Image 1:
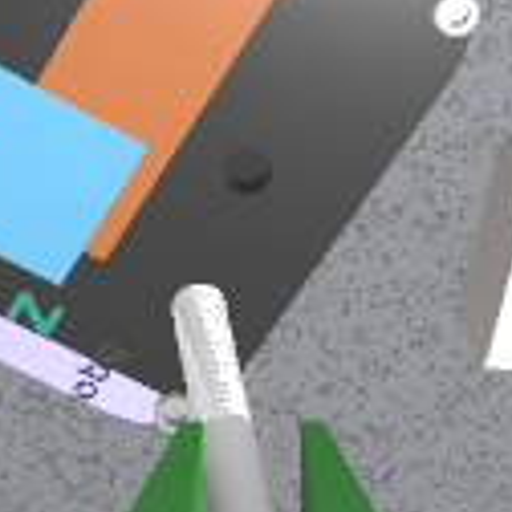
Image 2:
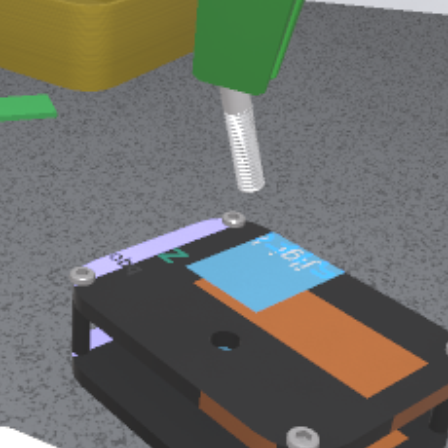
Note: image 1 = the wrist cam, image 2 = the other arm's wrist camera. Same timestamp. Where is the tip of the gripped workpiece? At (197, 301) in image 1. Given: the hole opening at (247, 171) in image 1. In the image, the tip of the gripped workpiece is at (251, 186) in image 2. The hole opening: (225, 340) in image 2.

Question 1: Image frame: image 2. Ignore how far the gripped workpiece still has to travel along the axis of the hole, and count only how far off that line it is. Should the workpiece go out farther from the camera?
No

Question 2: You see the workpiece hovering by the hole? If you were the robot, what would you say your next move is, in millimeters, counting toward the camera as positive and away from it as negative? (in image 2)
+7.4 mm

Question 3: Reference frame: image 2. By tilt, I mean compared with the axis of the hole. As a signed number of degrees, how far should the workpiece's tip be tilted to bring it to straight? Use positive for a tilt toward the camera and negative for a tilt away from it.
+5°

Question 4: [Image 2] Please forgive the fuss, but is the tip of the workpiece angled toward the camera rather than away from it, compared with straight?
No

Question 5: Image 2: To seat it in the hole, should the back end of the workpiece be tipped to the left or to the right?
right

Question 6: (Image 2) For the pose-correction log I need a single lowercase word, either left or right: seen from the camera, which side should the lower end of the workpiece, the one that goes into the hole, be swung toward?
left

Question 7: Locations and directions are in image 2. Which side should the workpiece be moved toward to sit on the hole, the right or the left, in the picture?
left

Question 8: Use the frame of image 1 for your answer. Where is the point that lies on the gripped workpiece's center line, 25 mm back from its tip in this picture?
(235, 485)

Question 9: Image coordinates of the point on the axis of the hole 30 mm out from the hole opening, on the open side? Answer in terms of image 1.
(260, 272)

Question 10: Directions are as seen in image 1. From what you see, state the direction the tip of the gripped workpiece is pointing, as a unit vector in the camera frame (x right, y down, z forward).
[-0.18, -0.57, 0.80]

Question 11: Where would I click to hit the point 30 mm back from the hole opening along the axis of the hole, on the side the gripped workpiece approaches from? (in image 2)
(239, 227)

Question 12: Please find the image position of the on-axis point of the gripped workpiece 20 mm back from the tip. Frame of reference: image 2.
(236, 103)

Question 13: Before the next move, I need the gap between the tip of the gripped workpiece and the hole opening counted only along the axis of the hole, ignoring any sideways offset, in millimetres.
36.6 mm

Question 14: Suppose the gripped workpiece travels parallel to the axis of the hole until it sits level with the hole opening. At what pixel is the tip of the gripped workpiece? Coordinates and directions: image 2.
(233, 323)

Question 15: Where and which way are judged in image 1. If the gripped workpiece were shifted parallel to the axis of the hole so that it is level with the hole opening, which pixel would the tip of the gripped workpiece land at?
(195, 171)

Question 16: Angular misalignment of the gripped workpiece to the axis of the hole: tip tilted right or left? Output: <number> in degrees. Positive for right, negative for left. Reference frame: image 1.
-6
